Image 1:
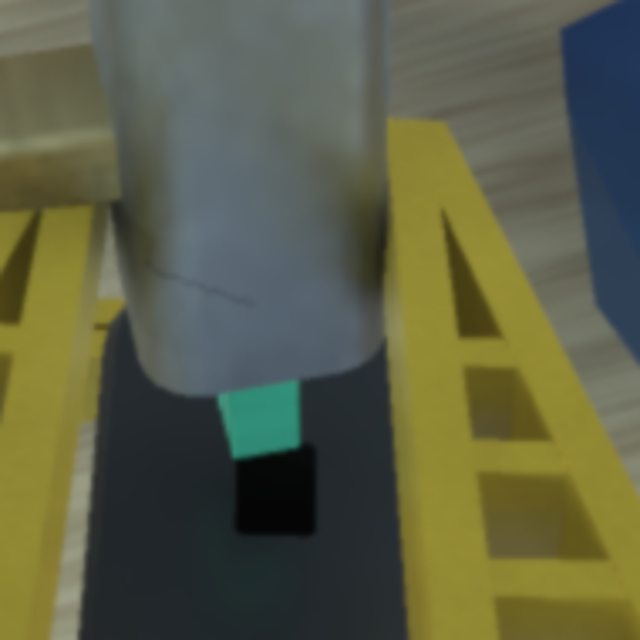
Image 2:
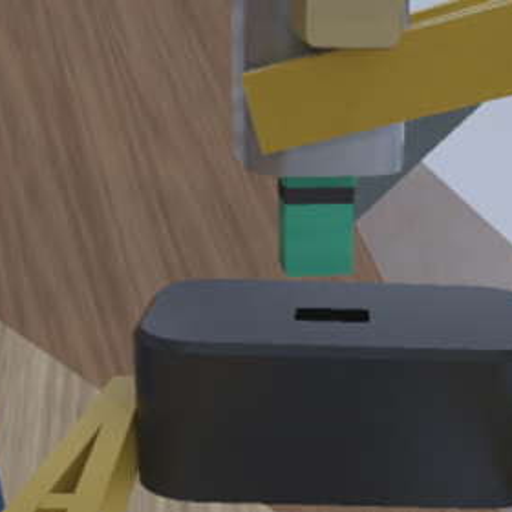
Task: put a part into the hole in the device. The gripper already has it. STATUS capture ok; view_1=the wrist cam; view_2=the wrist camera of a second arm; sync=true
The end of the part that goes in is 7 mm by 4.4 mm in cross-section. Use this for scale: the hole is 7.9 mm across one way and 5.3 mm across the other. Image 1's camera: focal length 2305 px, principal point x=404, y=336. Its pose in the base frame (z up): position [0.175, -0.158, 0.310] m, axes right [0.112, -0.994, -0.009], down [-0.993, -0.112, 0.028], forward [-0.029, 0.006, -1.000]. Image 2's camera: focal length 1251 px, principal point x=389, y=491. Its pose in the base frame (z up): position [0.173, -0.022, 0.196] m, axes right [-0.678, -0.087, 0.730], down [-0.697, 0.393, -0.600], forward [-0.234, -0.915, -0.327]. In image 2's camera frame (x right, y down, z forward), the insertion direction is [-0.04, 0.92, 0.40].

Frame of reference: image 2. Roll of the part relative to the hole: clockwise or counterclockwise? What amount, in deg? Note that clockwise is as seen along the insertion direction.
13° counterclockwise

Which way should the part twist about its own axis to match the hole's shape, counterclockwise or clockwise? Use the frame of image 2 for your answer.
clockwise

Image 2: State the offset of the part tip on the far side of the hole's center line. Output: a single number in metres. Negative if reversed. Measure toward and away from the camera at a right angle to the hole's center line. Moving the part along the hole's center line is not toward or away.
-0.001

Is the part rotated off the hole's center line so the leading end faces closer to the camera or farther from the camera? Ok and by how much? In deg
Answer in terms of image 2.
4° farther

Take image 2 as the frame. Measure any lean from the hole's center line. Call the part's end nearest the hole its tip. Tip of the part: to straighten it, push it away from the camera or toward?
Toward

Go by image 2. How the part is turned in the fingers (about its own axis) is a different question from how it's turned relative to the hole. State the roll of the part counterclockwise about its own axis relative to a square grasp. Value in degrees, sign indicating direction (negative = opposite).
13

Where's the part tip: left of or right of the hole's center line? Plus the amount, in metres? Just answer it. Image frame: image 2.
0.002 m left
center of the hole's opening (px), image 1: x=276, y=488
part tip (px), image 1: x=256, y=414
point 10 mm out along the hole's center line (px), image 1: x=281, y=386
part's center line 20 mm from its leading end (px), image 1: x=244, y=188
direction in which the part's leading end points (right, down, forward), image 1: [-0.01, 0.68, 0.73]
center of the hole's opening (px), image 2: x=332, y=314
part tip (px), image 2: x=314, y=269
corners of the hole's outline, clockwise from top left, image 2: x=296, y=307, x=369, y=309, x=369, y=322, x=293, y=320
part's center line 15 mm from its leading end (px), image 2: x=316, y=122
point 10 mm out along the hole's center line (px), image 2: x=334, y=221
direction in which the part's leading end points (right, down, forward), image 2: [-0.04, 0.89, 0.45]
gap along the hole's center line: 0.005 m
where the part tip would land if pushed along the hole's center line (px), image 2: x=314, y=318
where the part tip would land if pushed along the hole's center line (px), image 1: x=254, y=465
